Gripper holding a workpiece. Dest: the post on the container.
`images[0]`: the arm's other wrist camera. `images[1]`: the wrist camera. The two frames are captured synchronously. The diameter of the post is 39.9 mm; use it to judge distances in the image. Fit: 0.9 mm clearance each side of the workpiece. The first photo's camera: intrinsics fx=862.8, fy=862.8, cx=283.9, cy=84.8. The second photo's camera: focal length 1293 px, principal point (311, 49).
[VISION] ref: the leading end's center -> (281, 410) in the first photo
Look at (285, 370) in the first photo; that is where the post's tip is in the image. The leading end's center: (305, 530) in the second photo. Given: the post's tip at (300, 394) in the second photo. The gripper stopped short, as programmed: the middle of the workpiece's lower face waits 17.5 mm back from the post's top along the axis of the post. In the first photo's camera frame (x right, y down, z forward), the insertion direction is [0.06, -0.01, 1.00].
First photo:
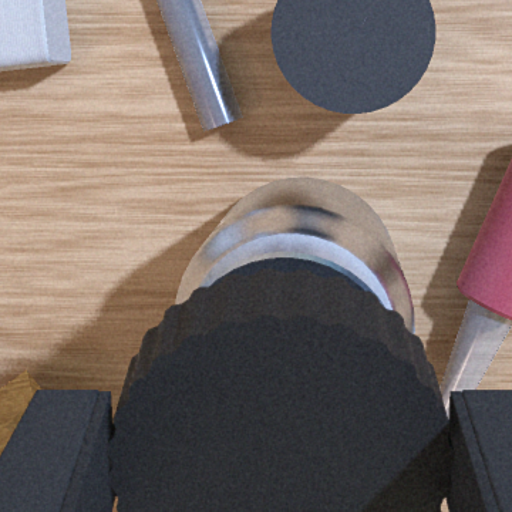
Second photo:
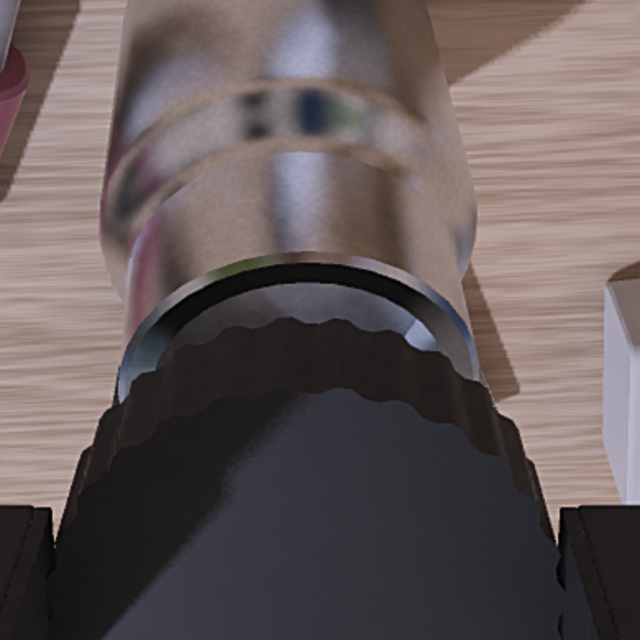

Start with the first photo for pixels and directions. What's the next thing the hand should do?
Tilt the workpiece's rear end 6 degrees to the left and 15 degrees toward the viewer, pivoting on its leading end. Then slide it straight on.
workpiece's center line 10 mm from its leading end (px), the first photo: (280, 457)
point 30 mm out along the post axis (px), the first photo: (272, 447)
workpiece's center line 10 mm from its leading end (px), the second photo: (305, 600)
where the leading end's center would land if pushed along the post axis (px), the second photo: (297, 395)
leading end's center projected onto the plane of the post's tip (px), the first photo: (287, 370)

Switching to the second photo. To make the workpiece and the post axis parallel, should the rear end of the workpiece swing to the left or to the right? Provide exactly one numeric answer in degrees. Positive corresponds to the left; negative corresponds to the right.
-3

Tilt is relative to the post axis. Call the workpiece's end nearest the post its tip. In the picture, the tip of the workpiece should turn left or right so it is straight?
left
